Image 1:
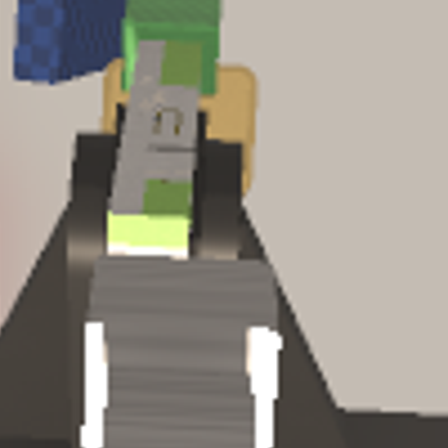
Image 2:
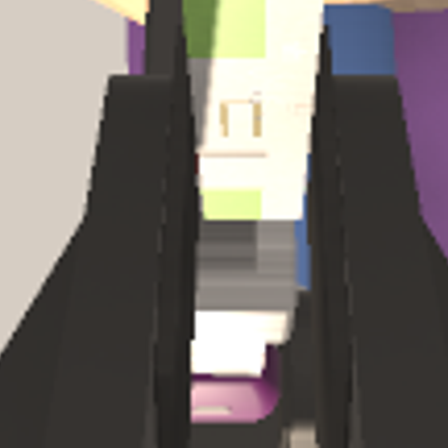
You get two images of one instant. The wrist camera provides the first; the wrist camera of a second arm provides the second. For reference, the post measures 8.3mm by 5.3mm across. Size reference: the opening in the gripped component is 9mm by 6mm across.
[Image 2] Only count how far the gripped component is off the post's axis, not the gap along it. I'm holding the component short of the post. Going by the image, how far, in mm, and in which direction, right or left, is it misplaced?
4 mm, left

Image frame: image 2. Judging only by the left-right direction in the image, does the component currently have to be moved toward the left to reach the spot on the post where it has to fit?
No

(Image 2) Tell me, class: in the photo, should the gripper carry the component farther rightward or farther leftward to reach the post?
It should carry it farther rightward.
